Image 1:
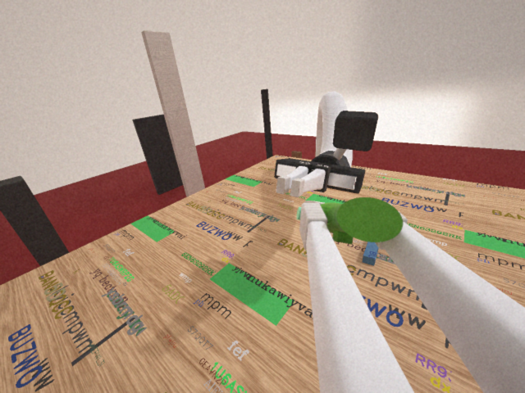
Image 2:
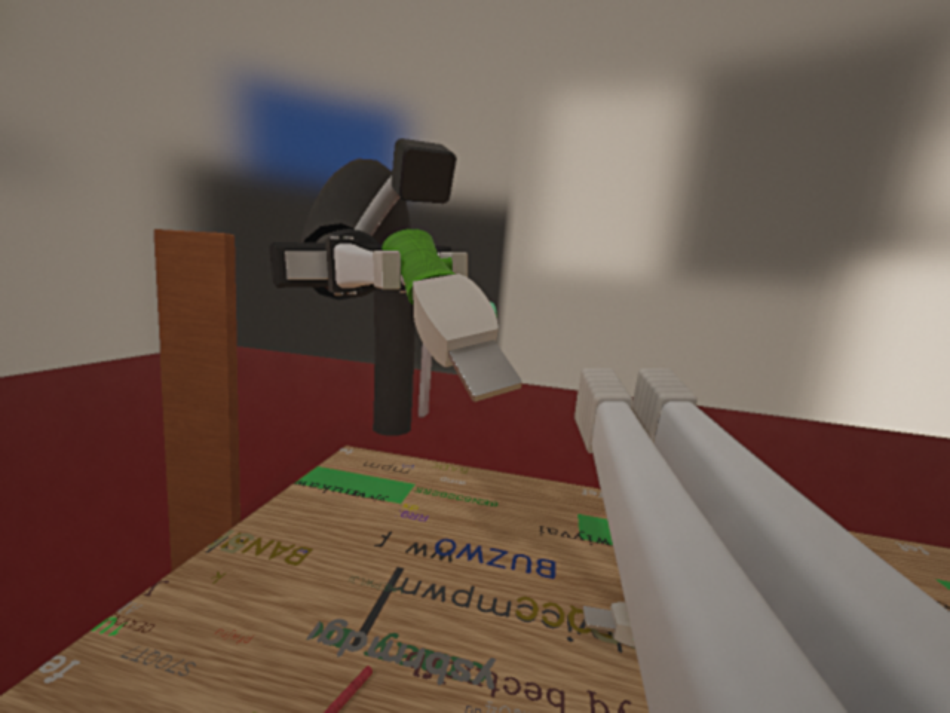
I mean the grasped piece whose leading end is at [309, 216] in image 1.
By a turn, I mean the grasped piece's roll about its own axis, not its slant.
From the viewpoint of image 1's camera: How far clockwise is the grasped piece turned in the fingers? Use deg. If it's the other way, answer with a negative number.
9.3
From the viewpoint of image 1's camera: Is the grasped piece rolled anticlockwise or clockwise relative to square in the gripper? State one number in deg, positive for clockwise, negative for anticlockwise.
9.3
